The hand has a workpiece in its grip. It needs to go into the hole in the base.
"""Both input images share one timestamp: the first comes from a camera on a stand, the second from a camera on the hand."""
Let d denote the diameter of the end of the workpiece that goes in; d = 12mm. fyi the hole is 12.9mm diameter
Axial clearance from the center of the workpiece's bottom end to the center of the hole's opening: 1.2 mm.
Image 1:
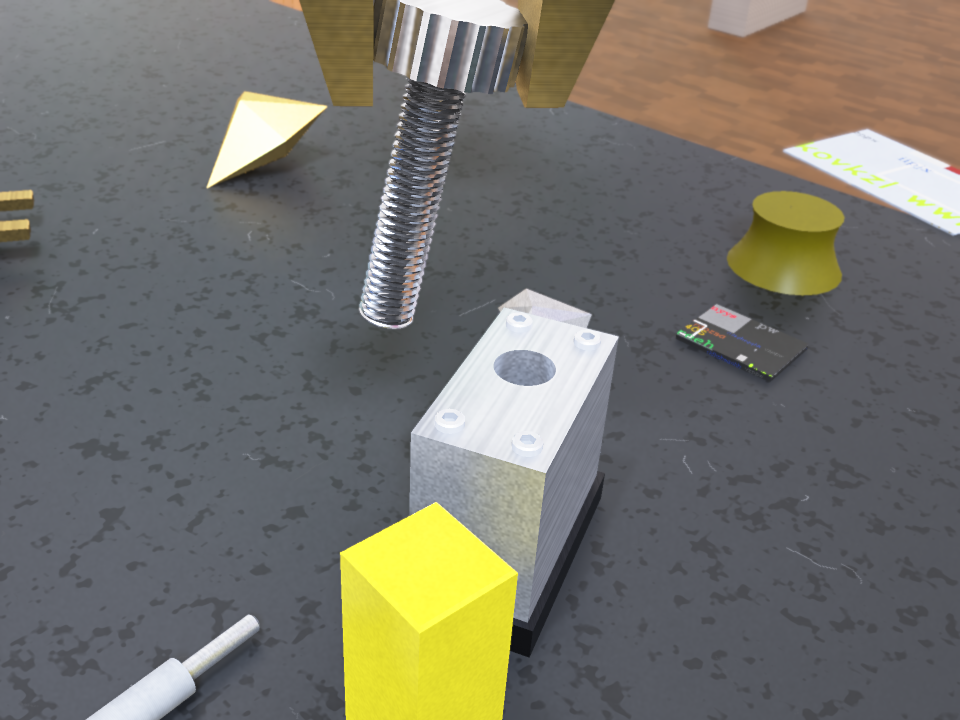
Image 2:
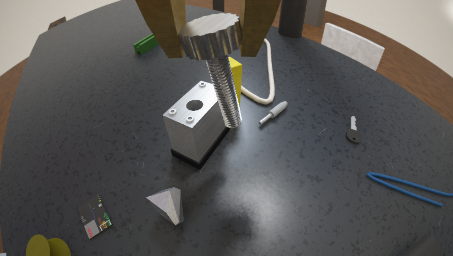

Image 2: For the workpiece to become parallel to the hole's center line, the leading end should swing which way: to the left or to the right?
left
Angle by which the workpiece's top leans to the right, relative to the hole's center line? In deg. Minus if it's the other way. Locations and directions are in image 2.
-11
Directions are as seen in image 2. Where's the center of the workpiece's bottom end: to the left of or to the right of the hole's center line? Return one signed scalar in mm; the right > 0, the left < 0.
25.8
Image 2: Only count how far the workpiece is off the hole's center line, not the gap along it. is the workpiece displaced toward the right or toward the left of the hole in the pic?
toward the right
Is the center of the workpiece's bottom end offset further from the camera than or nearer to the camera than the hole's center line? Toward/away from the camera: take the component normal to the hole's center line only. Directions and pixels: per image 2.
nearer
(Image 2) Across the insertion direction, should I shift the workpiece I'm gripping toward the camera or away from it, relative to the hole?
I should shift it away from the camera.
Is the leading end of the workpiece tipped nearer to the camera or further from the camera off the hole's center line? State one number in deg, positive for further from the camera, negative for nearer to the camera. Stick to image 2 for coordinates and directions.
1
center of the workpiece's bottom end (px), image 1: (385, 316)
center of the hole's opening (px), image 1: (524, 367)
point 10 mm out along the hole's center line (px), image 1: (528, 326)
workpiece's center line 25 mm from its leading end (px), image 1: (408, 210)
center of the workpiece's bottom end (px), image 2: (233, 121)
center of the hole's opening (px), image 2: (194, 105)
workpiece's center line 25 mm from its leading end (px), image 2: (225, 92)
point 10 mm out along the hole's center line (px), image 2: (193, 94)
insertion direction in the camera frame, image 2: [0.00, 0.69, 0.72]
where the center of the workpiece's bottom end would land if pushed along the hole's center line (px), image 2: (233, 123)
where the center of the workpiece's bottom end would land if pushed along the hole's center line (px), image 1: (385, 320)
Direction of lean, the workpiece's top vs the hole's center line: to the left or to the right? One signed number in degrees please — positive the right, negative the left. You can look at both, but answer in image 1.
11
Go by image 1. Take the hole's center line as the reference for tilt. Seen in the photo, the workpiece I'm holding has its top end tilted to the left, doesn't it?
No
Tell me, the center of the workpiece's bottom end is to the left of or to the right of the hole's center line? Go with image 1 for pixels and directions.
left
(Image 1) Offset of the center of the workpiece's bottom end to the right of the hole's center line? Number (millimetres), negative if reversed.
-29.8
